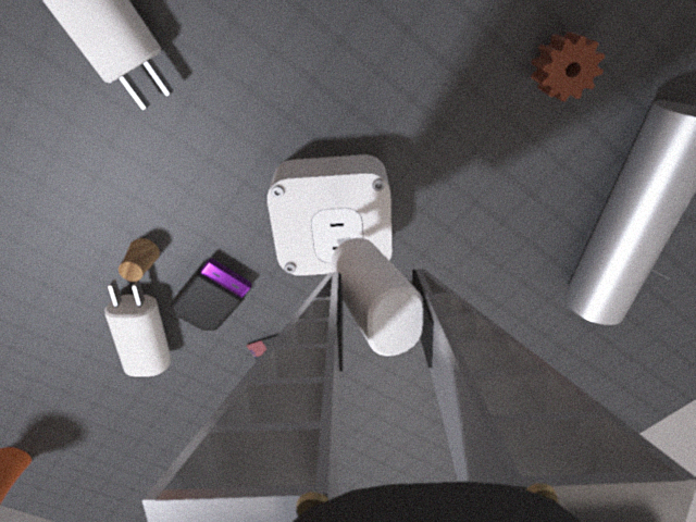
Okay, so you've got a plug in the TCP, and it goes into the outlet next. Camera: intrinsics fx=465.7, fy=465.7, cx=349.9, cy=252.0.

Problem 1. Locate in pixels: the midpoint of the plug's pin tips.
(343, 252)
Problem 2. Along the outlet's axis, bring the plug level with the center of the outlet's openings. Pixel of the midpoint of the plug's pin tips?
(343, 235)
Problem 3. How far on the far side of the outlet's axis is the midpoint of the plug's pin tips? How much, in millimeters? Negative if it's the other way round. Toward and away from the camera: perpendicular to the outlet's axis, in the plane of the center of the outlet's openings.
-0.4
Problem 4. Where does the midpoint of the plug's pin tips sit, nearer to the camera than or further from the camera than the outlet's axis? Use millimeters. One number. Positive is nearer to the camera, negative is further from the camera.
0.4
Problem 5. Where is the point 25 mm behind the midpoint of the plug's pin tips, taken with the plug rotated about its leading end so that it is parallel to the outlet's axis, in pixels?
(344, 284)
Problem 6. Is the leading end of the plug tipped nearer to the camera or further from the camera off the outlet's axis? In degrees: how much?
8 deg further
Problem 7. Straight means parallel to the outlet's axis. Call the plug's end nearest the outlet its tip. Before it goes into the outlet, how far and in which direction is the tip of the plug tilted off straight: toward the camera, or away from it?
8° away from the camera
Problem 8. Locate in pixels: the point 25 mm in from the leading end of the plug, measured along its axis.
(361, 276)
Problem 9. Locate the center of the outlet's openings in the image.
(338, 236)
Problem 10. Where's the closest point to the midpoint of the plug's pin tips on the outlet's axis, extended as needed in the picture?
(338, 252)
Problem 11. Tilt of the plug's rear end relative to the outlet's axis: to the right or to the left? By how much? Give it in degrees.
17 deg right
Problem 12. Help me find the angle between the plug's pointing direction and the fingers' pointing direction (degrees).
17
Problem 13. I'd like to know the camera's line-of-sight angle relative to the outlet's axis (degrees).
30
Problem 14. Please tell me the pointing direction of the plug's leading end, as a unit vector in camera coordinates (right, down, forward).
[-0.30, -0.39, 0.87]
